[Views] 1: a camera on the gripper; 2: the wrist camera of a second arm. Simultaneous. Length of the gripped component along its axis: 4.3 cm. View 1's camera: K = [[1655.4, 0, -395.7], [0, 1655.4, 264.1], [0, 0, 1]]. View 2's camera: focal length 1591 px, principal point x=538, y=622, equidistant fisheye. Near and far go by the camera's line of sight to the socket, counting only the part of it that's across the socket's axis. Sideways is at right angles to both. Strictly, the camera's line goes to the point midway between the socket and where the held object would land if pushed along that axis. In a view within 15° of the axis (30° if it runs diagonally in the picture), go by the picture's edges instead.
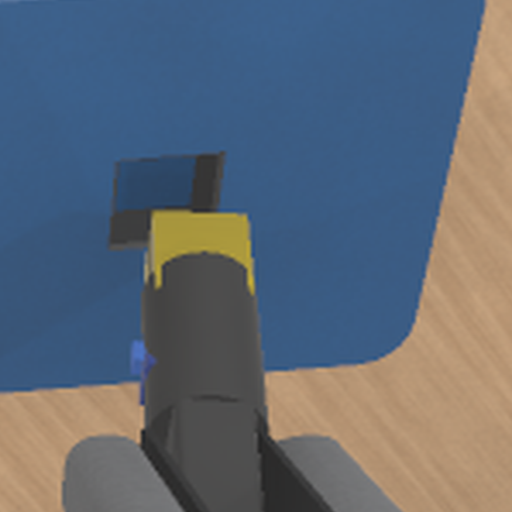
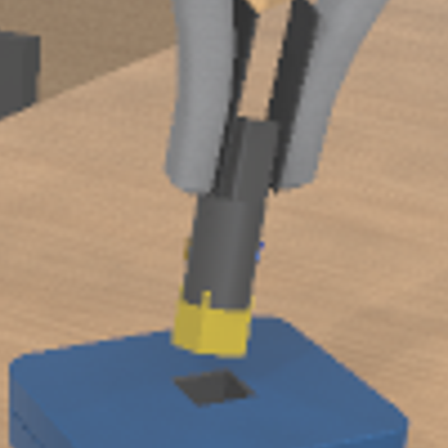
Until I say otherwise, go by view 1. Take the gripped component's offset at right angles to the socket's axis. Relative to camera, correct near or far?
Near
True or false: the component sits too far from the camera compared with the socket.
True
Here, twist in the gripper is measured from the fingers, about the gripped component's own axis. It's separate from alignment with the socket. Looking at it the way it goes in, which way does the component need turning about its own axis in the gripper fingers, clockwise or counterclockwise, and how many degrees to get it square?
8° clockwise
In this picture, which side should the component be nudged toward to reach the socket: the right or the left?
It should be nudged toward the left.
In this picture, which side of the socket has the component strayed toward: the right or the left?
It has strayed toward the right.
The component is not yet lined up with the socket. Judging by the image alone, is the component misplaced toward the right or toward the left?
Toward the right
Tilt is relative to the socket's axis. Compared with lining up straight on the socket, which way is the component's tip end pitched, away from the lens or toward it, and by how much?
Toward the lens, 6°
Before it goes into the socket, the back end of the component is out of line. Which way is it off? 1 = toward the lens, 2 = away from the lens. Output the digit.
2
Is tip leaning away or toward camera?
toward
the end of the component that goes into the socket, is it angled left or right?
right
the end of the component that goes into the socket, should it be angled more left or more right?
left
